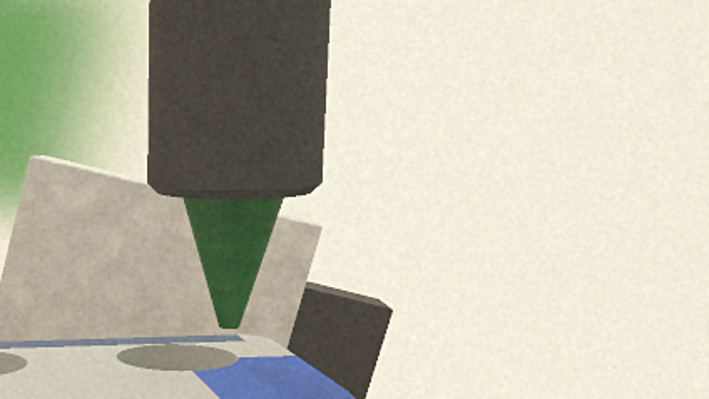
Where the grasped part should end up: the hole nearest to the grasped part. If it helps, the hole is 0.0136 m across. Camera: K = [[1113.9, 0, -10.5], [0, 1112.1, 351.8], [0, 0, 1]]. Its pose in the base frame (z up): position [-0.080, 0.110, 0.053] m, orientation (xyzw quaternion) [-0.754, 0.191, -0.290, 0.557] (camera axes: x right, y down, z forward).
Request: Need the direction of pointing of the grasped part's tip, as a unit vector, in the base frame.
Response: [0.20, -0.14, -0.97]
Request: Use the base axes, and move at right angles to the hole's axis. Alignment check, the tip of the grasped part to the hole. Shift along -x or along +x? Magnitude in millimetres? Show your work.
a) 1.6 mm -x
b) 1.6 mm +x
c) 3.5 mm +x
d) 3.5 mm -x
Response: Move right ≈ -5.7 mm, along [0.62, -0.74, 0.24]
Move to the far side ≈ 0.0 mm, along [0.76, 0.65, 0.05]
x: -5.7 × 0.62 + 0.0 × 0.76 = -3.5 mm
Final answer: d
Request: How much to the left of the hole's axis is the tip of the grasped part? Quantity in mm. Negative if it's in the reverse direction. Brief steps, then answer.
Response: Tip at [229, 326], hole at [176, 356]
Gap along the axis ≈ 3.6 mm
Pushed straight in, it lands at [228, 358]
Its miss has a component of 51.6 px right
Scale that way ≈ 9.03 px/mm
Offset = 51.6 / 9.03 = 5.7 mm
Final answer: -5.7
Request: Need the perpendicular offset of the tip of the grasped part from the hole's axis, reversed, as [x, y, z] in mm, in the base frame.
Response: [-3.6, 4.2, -1.4]
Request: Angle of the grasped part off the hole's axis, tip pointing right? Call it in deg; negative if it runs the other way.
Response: 0
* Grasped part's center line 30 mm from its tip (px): [237, 48]
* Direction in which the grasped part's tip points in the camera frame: [0.02, 0.97, 0.24]
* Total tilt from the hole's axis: 1°
